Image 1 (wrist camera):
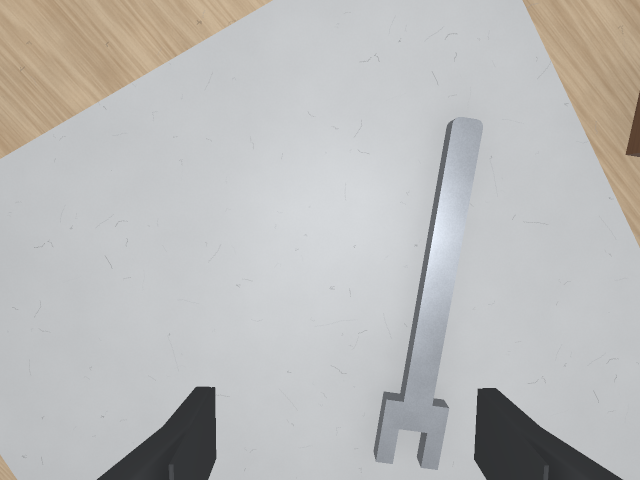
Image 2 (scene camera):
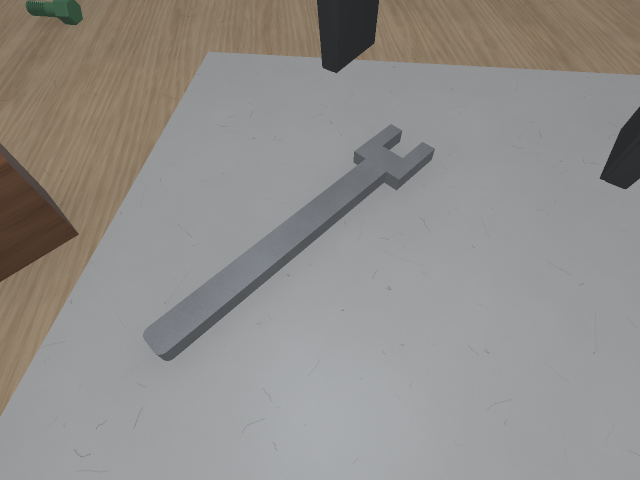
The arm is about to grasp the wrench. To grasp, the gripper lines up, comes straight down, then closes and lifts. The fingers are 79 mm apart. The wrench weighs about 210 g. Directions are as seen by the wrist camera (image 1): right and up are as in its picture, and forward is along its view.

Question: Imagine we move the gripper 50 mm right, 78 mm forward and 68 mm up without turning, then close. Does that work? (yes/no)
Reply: yes
